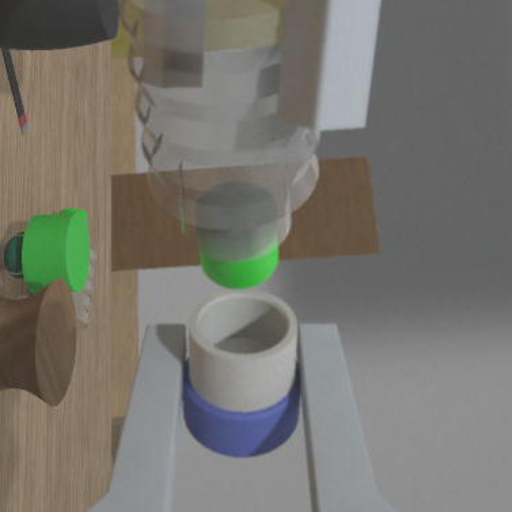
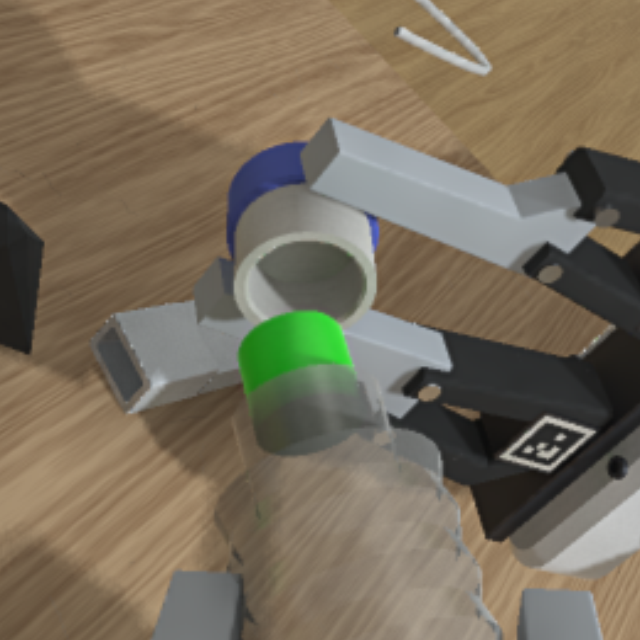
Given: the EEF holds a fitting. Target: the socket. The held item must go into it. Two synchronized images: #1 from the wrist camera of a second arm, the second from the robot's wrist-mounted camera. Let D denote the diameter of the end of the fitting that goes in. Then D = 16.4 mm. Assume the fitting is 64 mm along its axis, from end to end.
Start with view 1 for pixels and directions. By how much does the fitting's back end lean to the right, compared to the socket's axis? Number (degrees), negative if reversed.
-3

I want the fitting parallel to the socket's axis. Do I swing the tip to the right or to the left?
left

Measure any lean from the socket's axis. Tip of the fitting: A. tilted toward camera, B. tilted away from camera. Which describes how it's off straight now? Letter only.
B

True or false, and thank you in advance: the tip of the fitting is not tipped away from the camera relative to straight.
False

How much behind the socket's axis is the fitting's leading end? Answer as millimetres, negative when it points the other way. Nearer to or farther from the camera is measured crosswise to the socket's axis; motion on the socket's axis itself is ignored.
3

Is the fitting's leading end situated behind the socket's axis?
yes

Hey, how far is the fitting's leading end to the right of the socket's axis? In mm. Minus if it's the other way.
-1

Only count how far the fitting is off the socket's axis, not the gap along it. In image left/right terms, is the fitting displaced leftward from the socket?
Yes
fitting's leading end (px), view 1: (239, 259)
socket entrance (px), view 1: (243, 321)
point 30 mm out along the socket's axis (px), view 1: (245, 195)
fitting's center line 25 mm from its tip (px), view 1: (233, 169)
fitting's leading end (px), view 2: (289, 342)
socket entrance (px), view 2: (305, 287)
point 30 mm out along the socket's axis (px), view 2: (313, 427)
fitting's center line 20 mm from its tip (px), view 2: (320, 456)
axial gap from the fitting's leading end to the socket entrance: 13 mm
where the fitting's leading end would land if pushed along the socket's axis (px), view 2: (287, 284)
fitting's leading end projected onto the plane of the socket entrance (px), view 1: (238, 312)
